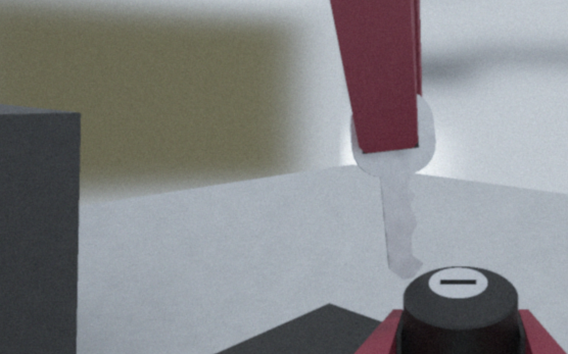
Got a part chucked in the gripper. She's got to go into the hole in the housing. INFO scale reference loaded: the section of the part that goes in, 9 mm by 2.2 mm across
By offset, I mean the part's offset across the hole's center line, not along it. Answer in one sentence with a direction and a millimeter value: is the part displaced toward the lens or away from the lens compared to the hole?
It is displaced 1.4 mm away from the lens.
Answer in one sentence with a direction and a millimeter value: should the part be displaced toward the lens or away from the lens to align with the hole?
It should be displaced 1.4 mm toward the lens.
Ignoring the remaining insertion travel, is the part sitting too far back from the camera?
Yes.
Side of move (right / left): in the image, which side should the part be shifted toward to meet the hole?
Right
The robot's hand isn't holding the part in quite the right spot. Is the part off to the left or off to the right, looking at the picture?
It's off to the left.
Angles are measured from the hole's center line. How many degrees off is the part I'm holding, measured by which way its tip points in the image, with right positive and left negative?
5.7°
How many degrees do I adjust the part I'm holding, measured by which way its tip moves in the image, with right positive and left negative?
-5.7°
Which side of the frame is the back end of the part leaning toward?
Left
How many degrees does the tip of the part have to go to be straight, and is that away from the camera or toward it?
15.3°, away from the camera
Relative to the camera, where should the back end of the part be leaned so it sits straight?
Toward the camera
